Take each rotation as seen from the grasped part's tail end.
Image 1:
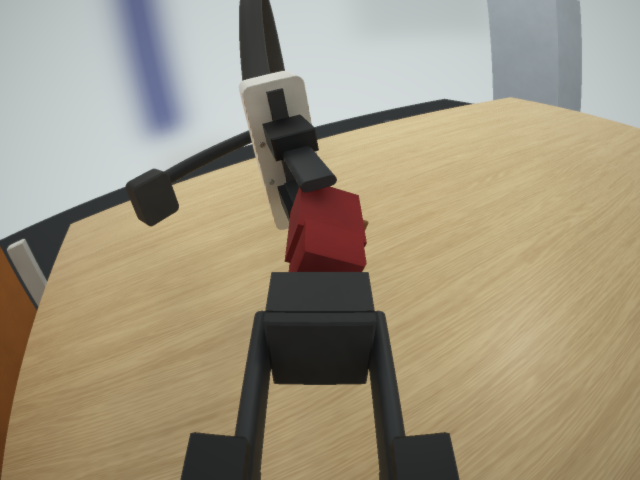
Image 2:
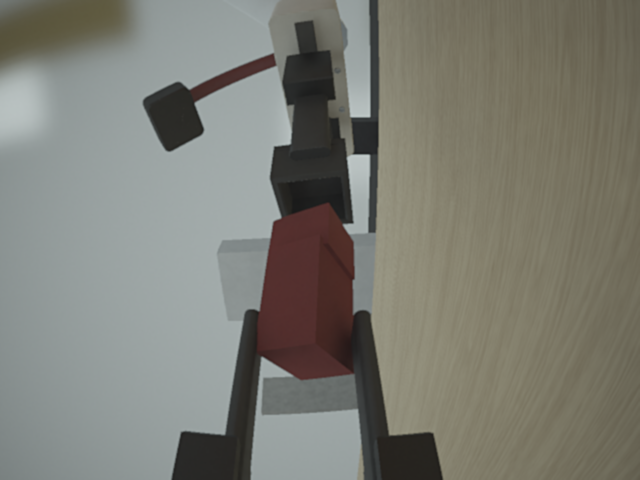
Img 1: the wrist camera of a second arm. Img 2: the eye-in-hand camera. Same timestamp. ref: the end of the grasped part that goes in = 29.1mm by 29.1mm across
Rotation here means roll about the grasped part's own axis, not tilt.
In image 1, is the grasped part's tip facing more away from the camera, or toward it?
toward

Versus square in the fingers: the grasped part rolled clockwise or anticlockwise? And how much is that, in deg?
28 degrees anticlockwise

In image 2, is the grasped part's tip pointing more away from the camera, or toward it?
away
